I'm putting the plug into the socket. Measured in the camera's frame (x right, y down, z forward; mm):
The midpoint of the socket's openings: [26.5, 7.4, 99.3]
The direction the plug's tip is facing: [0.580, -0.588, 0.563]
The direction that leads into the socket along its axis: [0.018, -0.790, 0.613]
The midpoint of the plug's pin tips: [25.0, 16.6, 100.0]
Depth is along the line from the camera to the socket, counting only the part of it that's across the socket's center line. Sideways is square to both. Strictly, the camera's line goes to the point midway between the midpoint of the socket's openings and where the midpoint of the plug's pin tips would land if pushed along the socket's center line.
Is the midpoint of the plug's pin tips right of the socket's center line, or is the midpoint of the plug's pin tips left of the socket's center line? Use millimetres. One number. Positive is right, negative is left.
-3.1
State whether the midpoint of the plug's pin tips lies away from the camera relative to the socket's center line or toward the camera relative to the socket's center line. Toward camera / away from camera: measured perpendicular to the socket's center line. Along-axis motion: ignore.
Away
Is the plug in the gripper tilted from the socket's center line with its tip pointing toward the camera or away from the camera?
Away
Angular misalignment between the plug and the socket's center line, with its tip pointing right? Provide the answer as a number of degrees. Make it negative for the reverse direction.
31
